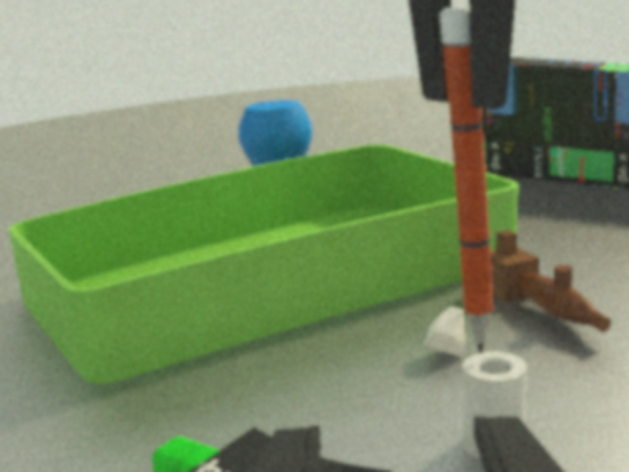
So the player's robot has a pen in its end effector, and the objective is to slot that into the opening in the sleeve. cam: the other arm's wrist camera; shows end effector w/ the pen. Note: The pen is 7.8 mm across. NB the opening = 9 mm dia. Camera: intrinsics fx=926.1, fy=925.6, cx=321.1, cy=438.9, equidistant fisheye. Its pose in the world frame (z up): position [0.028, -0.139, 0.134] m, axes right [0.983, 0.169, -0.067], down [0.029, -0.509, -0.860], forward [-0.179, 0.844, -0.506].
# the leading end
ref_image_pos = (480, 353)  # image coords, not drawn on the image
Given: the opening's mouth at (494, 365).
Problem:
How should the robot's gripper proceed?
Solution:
Swing the pen's top 3 deg right, pivoting on its leading end. Move the pen 3.9 mm right and 3.2 mm towards the camera. Then slide it straight in.
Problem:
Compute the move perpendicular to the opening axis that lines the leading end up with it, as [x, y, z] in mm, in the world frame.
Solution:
[3.9, -3.2, 0.0]
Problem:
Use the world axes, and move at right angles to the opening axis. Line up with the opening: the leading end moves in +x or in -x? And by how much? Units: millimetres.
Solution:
+x, 3.9 mm
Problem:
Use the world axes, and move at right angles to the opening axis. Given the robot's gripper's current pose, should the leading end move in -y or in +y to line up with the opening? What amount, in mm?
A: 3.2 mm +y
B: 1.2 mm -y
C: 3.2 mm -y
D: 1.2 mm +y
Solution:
C
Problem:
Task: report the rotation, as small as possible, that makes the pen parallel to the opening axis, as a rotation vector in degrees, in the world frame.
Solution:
[0, 3, 0]
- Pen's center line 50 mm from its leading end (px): (469, 173)
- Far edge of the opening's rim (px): (495, 358)
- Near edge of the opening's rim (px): (494, 373)
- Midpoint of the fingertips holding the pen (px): (463, 104)
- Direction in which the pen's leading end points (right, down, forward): [0.12, 0.86, 0.49]
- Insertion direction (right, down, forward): [0.07, 0.86, 0.51]
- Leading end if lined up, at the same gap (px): (495, 358)
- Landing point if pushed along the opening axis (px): (480, 360)
